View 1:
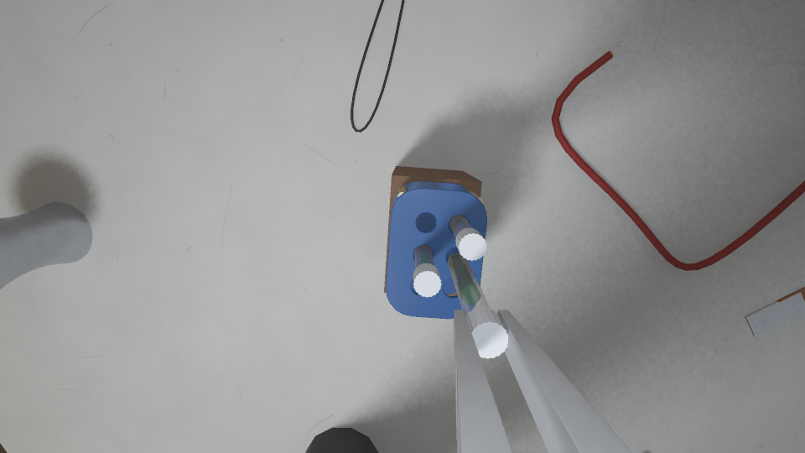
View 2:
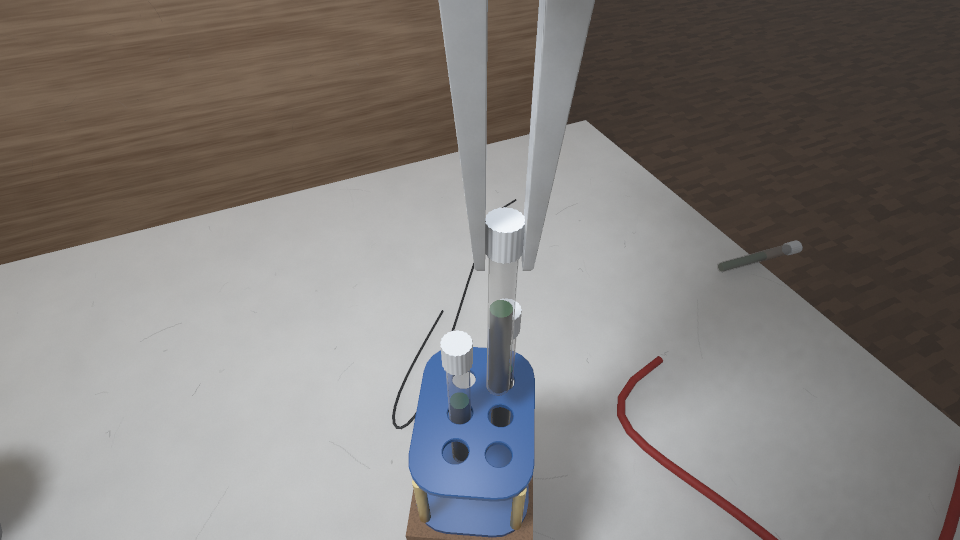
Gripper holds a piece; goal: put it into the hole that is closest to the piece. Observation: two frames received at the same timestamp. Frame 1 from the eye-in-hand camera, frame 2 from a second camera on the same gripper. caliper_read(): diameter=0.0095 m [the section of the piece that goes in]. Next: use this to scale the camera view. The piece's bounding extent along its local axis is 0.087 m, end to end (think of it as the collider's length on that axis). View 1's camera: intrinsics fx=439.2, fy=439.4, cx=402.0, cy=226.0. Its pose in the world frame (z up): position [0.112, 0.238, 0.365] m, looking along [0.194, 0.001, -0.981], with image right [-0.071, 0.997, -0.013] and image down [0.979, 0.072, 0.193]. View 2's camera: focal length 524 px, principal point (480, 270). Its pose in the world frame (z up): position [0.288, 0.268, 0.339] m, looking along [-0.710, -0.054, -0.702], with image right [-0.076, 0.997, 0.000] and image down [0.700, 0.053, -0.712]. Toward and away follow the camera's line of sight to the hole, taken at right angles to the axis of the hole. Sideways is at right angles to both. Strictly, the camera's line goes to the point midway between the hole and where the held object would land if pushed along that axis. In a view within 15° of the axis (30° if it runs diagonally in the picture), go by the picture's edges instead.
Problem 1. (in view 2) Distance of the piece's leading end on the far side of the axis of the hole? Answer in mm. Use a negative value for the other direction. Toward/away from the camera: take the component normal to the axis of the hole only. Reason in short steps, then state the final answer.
View 2: leading end at (497, 386), hole at (500, 415)
View 1: leading end at (457, 261), hole at (456, 257)
Let g be the gap along the axis, d the offset away from view 2's camera, and s the offset to the right in view 2
s ≈ -1.8 mm
In view 2 it looks 11.1 mm out along the axis: 0.5 g + 0.87 d + 0.01 s = 11.1
In view 1 it looks 1.9 mm out along the axis: 0.28 g - 0.86 d + 0.43 s = 1.9
Solving: g = 17.6 mm, d = 2.6 mm
=> 2.6
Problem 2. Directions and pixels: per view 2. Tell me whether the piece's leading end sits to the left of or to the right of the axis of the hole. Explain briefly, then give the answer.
Leading end at (497, 386), hole at (500, 415)
Gap along the axis ≈ 17.7 mm
Pushed straight in, it lands at (496, 409)
Its miss has a component of 4.1 px to the left
Scale that way ≈ 2.33 px/mm
Offset = 4.1 / 2.33 = 1.8 mm
=> Left
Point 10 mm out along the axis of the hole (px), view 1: (458, 262)
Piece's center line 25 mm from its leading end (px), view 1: (463, 276)
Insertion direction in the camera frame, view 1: [0.01, -0.19, 0.98]
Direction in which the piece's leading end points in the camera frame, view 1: [0.01, -0.19, 0.98]
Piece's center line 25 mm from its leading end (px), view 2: (499, 349)
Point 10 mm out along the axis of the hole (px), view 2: (501, 402)
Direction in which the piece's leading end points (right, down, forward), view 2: [0.00, 0.71, 0.70]
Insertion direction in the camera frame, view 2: [0.00, 0.71, 0.70]
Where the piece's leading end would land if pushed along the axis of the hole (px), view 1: (453, 252)
